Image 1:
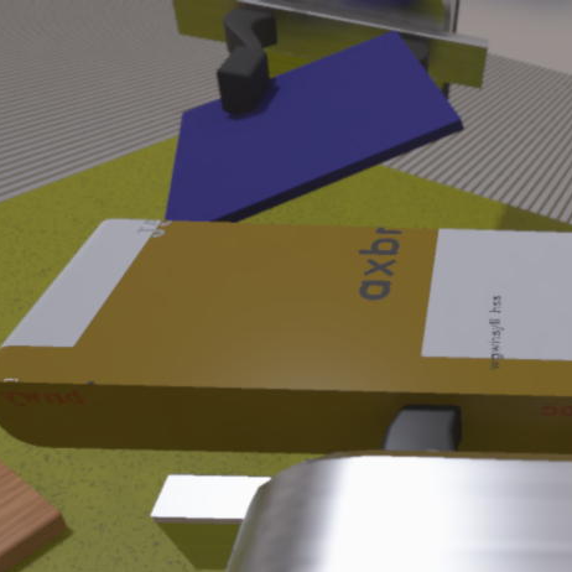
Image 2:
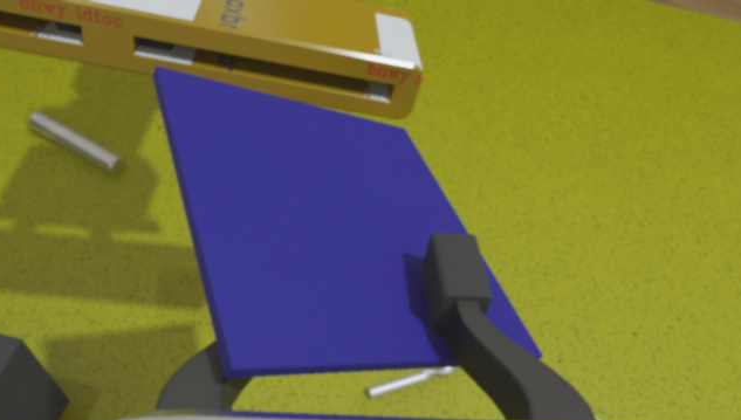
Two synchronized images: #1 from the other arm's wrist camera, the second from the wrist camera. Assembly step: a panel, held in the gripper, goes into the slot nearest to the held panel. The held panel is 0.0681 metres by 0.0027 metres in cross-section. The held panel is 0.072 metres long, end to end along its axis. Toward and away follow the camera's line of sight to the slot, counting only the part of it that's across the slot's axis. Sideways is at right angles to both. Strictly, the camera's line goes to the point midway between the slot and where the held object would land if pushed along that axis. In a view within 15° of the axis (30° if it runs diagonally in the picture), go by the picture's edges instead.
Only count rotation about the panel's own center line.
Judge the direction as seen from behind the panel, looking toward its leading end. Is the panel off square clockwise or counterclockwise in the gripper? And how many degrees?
Clockwise, 25.7°
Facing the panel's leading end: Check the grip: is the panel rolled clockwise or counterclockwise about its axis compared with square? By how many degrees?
Counterclockwise, 25.7°
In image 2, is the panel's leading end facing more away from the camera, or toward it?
Away
